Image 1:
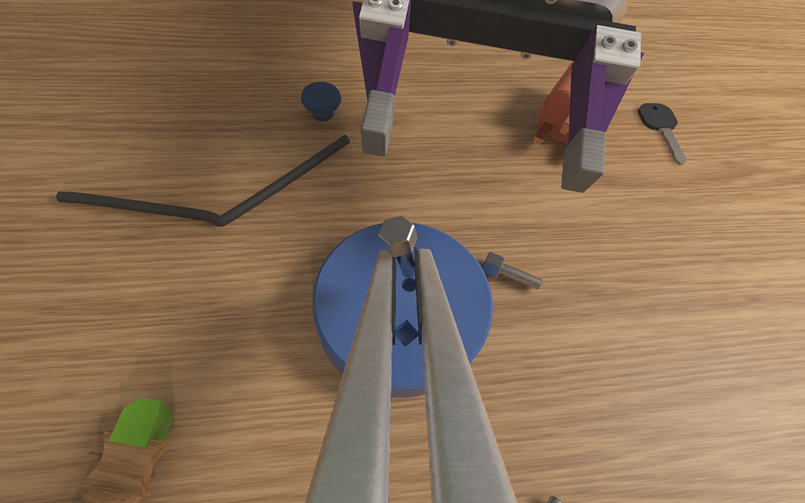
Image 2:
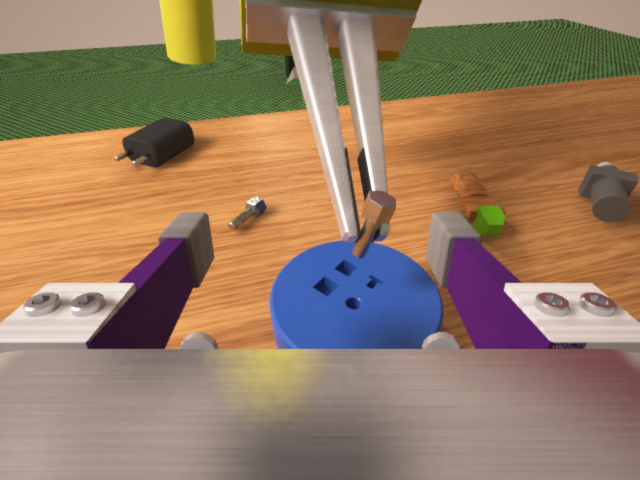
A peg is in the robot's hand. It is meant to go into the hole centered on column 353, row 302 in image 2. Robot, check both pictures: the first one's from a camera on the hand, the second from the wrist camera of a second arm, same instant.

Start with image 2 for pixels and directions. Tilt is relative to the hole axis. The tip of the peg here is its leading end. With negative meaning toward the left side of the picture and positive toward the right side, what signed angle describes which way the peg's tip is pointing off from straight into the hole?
-14°
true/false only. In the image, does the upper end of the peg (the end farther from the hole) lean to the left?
false
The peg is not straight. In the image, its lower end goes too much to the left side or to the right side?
left
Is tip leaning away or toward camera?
toward
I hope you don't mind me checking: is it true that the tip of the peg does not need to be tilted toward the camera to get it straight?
Yes
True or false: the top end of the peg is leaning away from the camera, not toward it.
True
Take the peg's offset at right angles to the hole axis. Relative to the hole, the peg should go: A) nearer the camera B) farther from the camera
A
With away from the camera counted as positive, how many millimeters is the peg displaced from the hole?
7 mm
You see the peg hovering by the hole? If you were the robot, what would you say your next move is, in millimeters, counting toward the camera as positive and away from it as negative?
+7 mm
